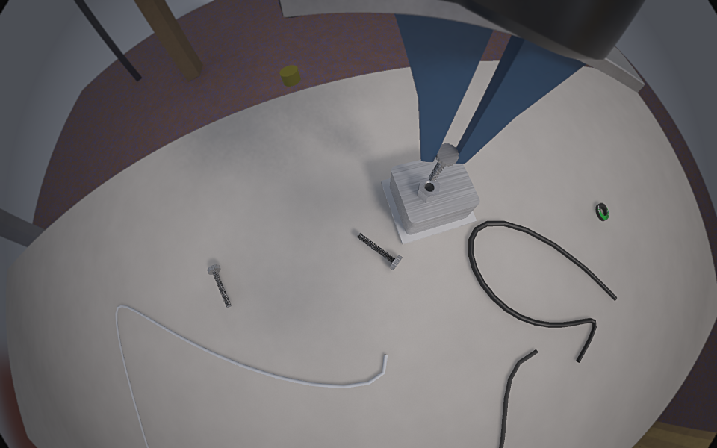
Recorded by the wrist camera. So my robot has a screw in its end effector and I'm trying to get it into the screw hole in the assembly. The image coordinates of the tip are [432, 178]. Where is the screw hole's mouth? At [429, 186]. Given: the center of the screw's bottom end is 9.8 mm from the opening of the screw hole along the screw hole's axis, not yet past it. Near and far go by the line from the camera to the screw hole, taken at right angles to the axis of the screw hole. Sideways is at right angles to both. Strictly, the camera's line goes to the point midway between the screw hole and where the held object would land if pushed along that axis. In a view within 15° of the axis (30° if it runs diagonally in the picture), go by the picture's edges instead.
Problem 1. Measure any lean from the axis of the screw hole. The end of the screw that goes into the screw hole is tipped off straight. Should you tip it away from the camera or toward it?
toward
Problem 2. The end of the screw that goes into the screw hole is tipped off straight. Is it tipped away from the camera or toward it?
away
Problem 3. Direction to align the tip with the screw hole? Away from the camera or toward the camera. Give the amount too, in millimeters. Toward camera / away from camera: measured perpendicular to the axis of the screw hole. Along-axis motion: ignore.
1 mm toward
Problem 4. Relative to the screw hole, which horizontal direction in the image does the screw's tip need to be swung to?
Right
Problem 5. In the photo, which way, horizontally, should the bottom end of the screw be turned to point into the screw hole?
Right
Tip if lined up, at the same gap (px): [432, 179]
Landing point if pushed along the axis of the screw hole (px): [429, 185]
